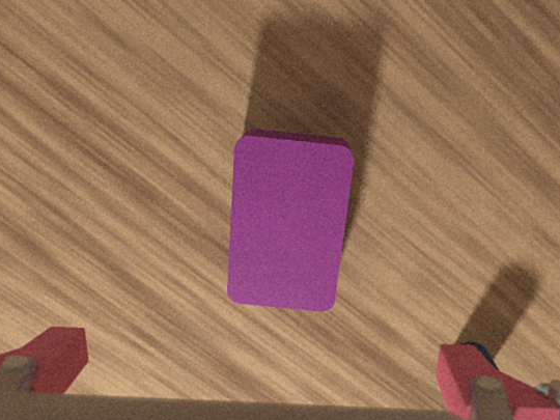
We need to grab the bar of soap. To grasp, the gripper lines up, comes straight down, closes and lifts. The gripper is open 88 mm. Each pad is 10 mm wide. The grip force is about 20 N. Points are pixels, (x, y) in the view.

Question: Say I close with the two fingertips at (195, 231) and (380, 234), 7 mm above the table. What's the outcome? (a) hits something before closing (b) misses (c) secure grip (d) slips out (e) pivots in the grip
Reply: c
